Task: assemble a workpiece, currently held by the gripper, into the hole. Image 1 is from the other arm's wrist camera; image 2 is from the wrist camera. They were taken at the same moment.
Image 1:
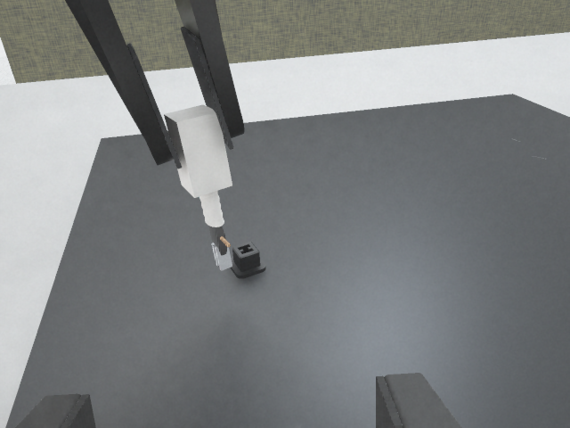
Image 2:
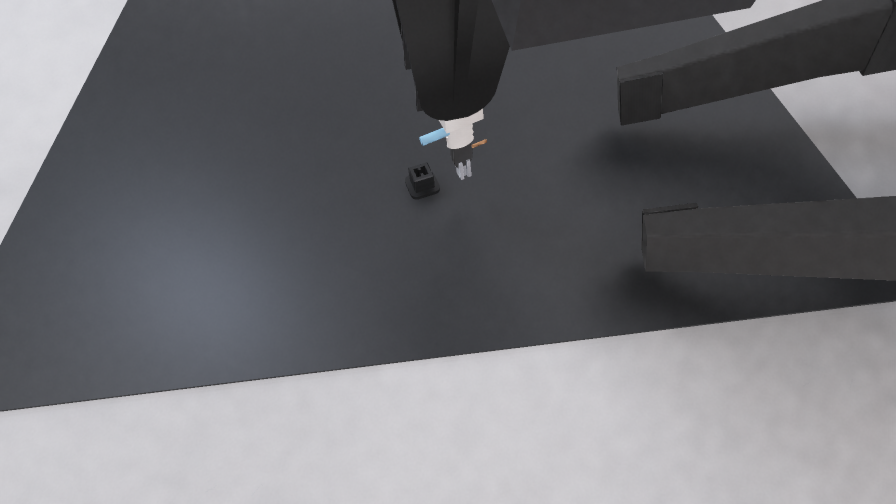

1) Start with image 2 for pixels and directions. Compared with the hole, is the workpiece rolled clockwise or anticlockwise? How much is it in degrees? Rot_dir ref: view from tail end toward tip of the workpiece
3° anticlockwise

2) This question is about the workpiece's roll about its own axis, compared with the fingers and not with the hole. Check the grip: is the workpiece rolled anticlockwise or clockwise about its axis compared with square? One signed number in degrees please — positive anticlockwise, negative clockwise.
+10

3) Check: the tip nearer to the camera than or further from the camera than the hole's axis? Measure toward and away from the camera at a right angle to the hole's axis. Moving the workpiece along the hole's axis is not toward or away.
Nearer

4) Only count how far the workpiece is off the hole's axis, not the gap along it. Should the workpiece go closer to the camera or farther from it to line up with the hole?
Farther

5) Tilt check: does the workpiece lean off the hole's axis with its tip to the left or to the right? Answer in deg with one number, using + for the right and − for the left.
+4

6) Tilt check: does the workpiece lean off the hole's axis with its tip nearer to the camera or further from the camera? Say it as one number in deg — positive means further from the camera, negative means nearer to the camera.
+4

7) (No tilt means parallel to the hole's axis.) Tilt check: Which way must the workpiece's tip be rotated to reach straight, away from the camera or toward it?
The tip must be rotated 4° toward the camera.

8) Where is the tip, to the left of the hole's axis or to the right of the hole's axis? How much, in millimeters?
16.0 mm right

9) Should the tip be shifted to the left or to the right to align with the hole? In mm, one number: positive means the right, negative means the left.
-16.0

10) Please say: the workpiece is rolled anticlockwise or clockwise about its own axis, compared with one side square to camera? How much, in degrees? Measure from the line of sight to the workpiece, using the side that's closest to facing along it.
Unclear from this view: somewhere between 15° anticlockwise and 44° anticlockwise. I'd look again from closer, or from another side.
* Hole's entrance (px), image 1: (245, 248)
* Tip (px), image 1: (224, 266)
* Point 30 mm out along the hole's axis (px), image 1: (238, 176)
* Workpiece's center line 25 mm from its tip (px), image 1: (209, 198)
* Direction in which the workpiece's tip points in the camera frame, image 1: [0.12, 0.88, 0.47]
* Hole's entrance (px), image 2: (420, 171)
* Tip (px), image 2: (464, 174)
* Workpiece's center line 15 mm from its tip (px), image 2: (460, 145)
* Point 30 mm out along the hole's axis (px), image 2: (412, 106)
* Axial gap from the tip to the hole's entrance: 5.5 mm
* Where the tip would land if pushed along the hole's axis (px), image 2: (464, 184)
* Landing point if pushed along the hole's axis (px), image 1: (226, 279)
